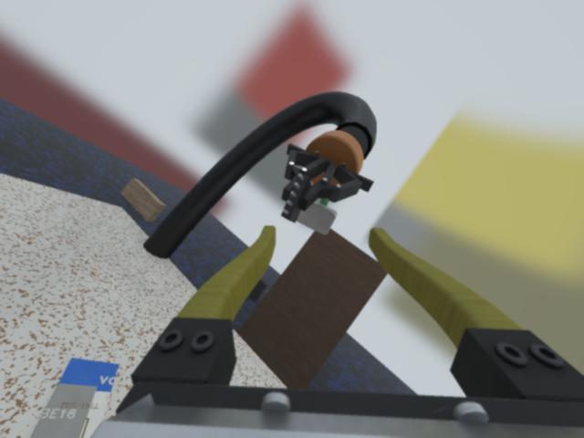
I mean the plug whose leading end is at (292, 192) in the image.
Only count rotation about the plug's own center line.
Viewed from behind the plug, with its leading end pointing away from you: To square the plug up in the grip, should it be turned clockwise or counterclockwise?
Counterclockwise
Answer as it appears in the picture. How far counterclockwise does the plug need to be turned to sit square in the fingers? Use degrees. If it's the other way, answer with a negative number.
-6
